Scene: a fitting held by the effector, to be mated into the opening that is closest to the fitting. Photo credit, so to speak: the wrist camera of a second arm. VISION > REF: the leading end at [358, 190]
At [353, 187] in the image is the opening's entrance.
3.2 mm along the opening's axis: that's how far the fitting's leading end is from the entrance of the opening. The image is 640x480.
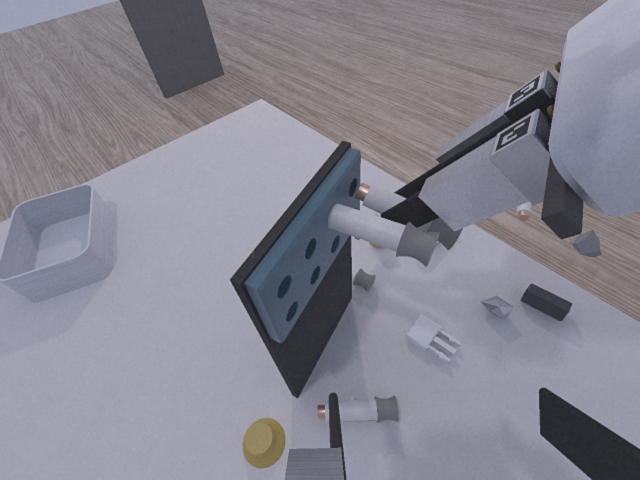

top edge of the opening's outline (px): [356, 178]
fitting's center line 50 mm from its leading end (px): [434, 225]
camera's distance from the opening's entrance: 20.7 cm
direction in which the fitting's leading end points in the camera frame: [-0.88, -0.45, 0.16]
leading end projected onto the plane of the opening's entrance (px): [354, 188]
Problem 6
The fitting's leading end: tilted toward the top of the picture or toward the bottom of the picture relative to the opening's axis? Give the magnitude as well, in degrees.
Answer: up, 8 degrees
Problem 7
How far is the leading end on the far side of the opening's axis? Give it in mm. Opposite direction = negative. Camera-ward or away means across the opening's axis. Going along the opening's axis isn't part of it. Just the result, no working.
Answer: +2.1
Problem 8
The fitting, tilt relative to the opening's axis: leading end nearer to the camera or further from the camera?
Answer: nearer
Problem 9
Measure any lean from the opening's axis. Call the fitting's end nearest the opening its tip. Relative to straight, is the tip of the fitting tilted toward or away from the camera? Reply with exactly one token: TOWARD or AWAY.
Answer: TOWARD
